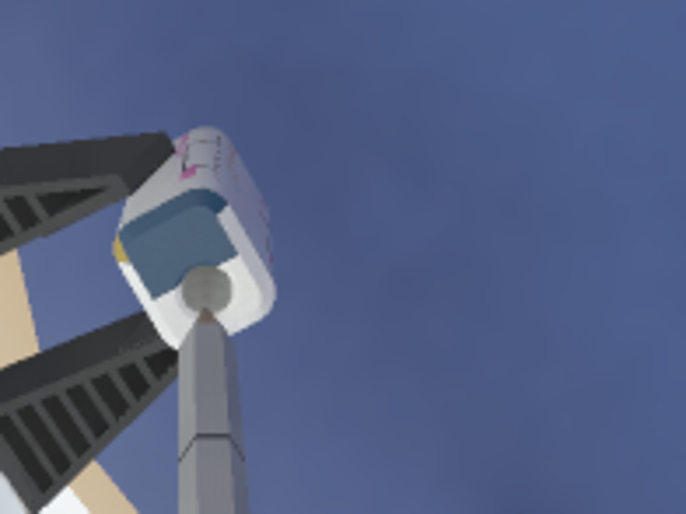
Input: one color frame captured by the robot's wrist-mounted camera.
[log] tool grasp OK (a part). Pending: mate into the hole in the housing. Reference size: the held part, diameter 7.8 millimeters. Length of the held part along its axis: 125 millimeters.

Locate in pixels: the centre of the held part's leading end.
(206, 308)

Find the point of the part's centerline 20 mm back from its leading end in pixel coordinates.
(208, 374)

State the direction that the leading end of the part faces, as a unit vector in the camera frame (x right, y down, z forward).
[-0.03, -0.26, 0.96]

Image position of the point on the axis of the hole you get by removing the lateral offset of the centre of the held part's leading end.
(205, 319)

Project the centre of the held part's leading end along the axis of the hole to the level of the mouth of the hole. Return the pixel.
(207, 282)

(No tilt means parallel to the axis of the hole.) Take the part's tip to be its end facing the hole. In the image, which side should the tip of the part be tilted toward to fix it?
Right

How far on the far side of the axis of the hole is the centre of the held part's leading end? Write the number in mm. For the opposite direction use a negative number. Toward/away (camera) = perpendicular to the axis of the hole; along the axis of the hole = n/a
-1.6

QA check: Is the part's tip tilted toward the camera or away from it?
The tip is tilted 5° toward the camera.

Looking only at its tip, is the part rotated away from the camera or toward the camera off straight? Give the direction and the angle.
Toward the camera, 5°
